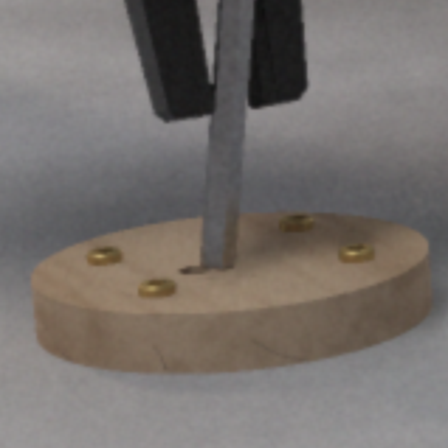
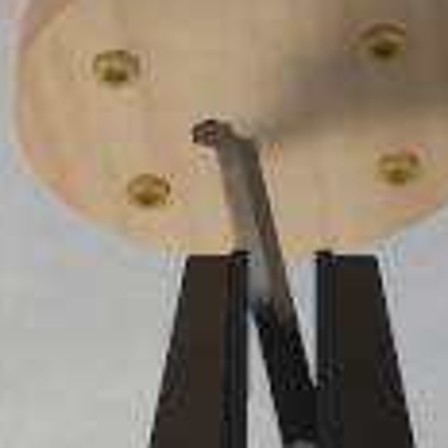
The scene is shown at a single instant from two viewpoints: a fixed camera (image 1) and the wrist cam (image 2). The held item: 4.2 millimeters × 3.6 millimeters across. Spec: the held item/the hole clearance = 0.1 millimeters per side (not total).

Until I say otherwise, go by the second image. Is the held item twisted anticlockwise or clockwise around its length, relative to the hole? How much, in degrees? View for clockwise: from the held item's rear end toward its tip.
Hard to tell from this view: probably between 26° clockwise and 6° anticlockwise. I'd look again from closer, or from another side.
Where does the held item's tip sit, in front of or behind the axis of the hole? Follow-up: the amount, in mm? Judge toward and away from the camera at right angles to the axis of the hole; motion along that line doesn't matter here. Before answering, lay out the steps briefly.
The second image: tip at (235, 148), hole at (212, 133)
The first image: tip at (217, 267), hole at (196, 269)
Let g be the gap along the axis, d the offset away from the second image's camera, and s the offset to the right in the second image
s ≈ 2.1 mm
In the second image it looks 1.4 mm out along the axis: 0.77 g + 0.63 d = 1.4
In the first image it looks 0.1 mm out along the axis: 0.97 g - 0.24 d + 0.05 s = 0.1
Solving: g = 0.4 mm, d = 1.7 mm
Answer: 1.7 mm behind
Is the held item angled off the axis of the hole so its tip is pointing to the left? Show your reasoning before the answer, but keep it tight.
Tip at (235, 148)
30 mm back along its center line: (297, 419)
If it were straight, that would be at (239, 431)
The difference has a component of 58.5 px to the right
At about 12.04 px/mm, that's 58.5 / 12.04 = 4.9 mm
Its rear end leans asin(4.9 / 30) = 9° that way, so its tip points to the left
Answer: Yes
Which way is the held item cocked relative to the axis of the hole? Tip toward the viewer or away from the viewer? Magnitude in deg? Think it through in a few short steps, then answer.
If it were straight, the held item would be seen about 51° from end-on
It's seen about 50° from end-on
Its rear end leans 51 - 50 = 1° toward the viewer, so its tip points away from the viewer
Answer: 1° away
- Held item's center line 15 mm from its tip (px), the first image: (226, 136)
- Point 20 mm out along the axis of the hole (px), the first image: (181, 97)
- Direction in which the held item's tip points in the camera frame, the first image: [-0.07, 0.99, 0.12]
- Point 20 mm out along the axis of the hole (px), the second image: (213, 314)
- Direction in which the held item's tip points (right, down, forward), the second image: [-0.19, -0.68, 0.71]
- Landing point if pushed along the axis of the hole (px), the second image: (235, 144)
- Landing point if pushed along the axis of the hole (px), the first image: (217, 270)
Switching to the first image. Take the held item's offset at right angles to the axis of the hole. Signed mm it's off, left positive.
-2.4 mm
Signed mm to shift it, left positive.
2.4 mm
